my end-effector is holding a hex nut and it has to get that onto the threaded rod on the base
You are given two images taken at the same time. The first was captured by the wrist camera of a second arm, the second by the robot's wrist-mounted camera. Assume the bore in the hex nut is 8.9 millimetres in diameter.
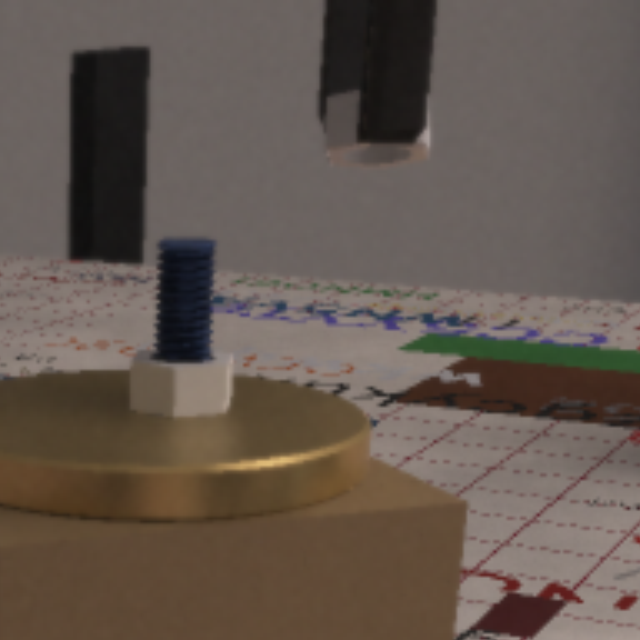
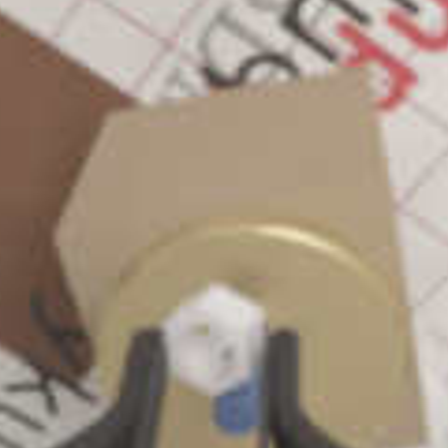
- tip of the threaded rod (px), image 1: (187, 241)
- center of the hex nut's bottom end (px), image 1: (377, 155)
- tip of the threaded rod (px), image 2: (235, 419)
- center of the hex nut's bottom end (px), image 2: (225, 329)
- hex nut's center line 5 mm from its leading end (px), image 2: (211, 345)
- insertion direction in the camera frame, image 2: [0.00, -0.55, 0.83]
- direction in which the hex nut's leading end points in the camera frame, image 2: [0.33, -0.47, 0.82]
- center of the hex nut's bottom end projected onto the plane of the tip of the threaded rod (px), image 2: (229, 293)
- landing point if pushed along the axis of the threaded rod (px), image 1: (370, 236)
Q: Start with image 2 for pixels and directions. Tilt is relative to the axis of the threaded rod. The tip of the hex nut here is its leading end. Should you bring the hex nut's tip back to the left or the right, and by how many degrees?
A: The left, 19.7°
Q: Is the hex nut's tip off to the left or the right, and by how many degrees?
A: The right, 19.7°
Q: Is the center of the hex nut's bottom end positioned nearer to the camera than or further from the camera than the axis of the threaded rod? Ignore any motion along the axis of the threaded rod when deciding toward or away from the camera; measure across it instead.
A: nearer
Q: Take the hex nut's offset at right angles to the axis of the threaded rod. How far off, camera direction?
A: 24.6 mm too close to the camera.
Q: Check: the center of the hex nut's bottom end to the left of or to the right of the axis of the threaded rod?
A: left
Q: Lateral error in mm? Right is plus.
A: -2.9 mm
